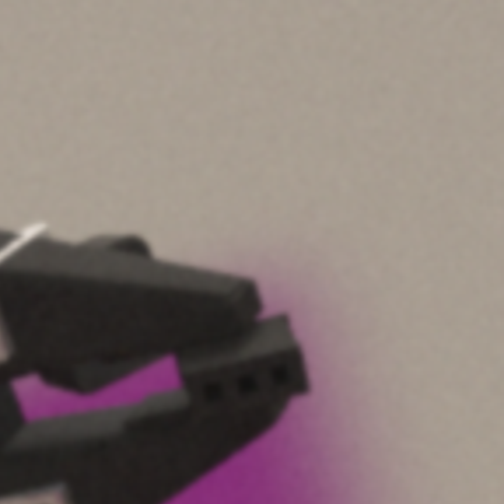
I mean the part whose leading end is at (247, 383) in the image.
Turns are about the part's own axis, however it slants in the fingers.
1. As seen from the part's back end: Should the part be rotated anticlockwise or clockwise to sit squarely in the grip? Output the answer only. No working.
Clockwise

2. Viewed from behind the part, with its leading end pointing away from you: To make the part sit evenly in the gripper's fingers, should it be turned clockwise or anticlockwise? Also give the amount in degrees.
5.5 deg clockwise

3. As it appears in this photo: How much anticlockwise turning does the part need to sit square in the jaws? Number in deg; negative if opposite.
5.5

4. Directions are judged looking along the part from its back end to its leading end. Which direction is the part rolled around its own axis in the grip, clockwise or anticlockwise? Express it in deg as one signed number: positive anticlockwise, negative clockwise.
5.5
